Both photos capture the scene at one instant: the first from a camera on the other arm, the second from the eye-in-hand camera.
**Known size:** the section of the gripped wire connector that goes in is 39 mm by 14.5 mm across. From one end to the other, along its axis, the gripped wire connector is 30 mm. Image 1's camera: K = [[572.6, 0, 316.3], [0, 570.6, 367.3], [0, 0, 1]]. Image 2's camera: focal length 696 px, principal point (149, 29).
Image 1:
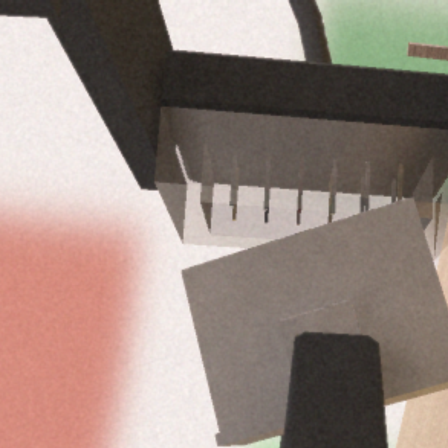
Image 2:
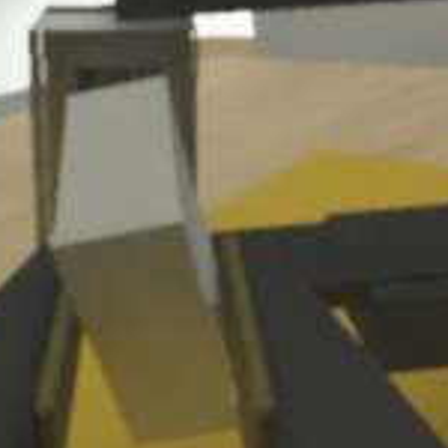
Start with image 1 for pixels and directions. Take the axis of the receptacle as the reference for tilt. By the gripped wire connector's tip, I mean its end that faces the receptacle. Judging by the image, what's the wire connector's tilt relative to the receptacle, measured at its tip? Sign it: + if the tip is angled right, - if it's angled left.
-17°
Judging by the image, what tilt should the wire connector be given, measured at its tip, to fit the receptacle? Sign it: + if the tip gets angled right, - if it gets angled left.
17°
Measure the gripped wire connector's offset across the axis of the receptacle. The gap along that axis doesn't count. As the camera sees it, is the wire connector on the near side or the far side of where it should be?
the near side
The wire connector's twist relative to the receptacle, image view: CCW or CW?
CCW
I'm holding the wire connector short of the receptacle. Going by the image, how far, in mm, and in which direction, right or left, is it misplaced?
2.2 mm, left
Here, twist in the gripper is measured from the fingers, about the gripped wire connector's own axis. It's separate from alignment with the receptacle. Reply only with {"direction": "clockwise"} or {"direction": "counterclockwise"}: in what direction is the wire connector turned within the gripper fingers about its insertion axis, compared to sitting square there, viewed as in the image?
{"direction": "counterclockwise"}
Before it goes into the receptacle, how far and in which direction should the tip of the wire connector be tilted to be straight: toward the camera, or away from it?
2° toward the camera
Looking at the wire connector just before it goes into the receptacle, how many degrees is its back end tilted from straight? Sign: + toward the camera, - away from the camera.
+2°
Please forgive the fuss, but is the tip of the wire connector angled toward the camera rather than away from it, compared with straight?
No
